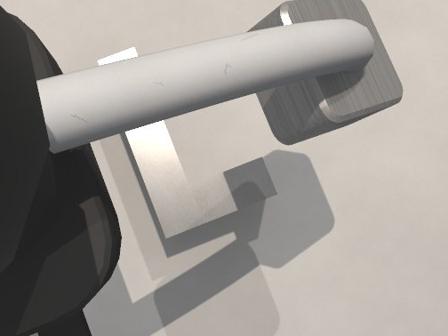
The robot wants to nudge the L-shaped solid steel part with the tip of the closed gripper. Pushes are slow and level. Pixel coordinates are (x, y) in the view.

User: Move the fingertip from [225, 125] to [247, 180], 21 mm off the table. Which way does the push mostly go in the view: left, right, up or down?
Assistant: down

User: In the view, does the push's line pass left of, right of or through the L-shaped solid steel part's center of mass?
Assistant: Right of it

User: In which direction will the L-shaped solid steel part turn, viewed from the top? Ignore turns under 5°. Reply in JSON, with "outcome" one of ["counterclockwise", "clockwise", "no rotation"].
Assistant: {"outcome": "clockwise"}
